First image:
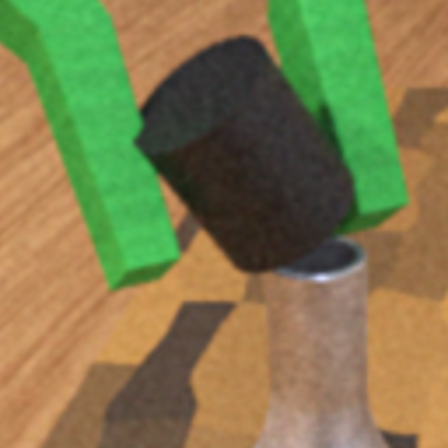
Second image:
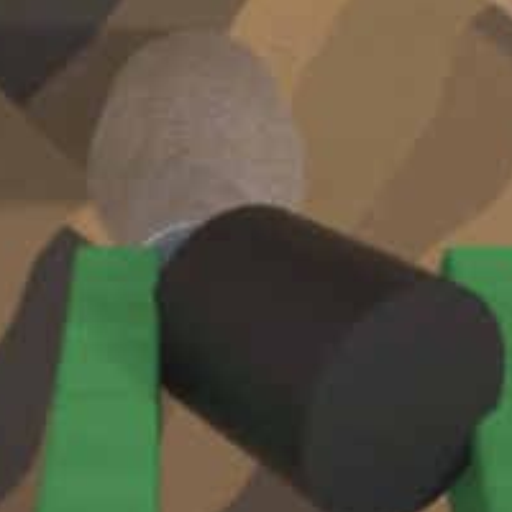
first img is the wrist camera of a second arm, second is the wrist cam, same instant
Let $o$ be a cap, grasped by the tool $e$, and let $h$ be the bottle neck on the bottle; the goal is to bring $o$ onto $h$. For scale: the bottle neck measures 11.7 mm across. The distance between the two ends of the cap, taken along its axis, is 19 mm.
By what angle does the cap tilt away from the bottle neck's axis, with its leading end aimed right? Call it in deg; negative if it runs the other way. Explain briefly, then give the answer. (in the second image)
Leading end at [239, 309]
10 mm back along its center line: [322, 358]
If it were straight, that would be at [246, 364]
The difference has a component of 78.0 px right
At about 14.93 px/mm, that's 78.0 / 14.93 = 5.2 mm
Its rear end leans asin(5.2 / 10) = 31° that way, so its leading end points left
=> -31
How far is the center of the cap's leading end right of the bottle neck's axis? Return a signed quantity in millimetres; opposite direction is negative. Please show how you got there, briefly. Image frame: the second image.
Leading end at [239, 309], bottle neck at [198, 292]
Gap along the axis ≈ 5.4 mm
Pushed straight on, it lands at [236, 285]
Its miss has a component of 38.5 px right
Scale that way ≈ 12.55 px/mm
Offset = 38.5 / 12.55 = 3.1 mm
=> 3.1
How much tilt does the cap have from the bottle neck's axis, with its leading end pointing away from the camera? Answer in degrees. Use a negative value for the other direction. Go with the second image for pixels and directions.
-4
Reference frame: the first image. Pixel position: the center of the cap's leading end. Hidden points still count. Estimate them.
[291, 218]
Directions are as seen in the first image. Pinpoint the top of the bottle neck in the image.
[314, 255]
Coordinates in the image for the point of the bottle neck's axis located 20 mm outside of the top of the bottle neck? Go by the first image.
[309, 81]
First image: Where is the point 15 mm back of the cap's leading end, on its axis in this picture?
[216, 119]
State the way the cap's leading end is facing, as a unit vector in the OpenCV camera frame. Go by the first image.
[0.56, 0.57, 0.60]
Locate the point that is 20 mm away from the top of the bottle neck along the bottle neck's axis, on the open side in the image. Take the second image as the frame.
[201, 403]
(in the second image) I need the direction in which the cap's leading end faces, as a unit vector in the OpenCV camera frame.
[-0.53, -0.31, 0.79]
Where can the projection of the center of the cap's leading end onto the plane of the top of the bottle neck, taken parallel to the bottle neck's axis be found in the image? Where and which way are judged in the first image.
[292, 263]
